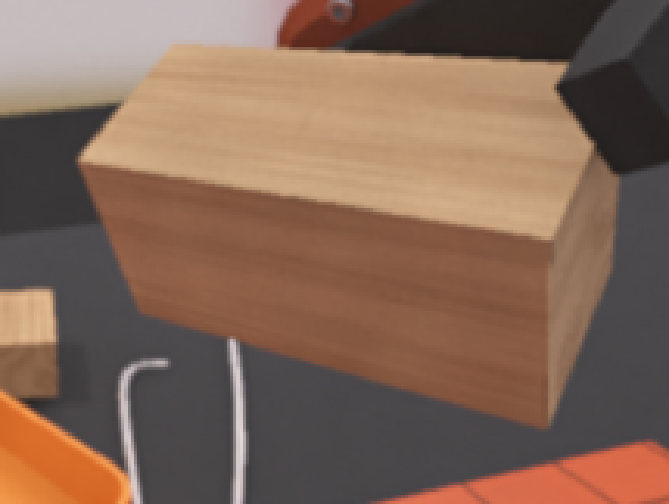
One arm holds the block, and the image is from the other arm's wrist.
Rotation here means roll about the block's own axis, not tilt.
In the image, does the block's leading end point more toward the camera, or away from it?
Toward
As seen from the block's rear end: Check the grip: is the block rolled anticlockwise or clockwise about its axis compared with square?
Anticlockwise
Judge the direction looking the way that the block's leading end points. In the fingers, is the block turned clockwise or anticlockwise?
Anticlockwise
